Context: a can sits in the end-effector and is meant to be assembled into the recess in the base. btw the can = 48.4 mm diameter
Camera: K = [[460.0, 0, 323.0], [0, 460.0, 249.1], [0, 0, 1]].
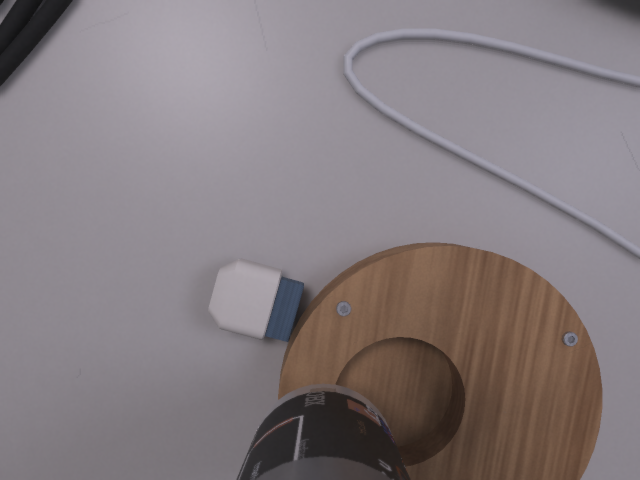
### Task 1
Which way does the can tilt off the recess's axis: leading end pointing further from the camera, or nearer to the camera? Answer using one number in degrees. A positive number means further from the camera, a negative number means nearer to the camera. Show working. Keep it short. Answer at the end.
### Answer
Leading end at (323, 453)
10 mm back along its center line: (323, 466)
If it were straight, that would be at (325, 469)
The difference has a component of 4.0 px nearer to the camera
At about 2.96 px/mm, that's 4.0 / 2.96 = 1.4 mm
Its rear end leans asin(1.4 / 10) = 8° that way, so its leading end points further from the camera
So: +8
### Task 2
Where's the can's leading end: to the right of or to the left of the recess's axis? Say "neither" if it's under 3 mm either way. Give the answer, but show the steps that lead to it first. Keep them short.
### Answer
Leading end at (323, 453), recess at (399, 403)
Gap along the axis ≈ 17.8 mm
Pushed straight in, it lands at (320, 428)
Its miss has a component of 82.6 px to the left
Scale that way ≈ 2.62 px/mm
Offset = 82.6 / 2.62 = 31.5 mm
So: Left
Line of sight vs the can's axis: 22 degrees
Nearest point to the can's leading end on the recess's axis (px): (410, 424)
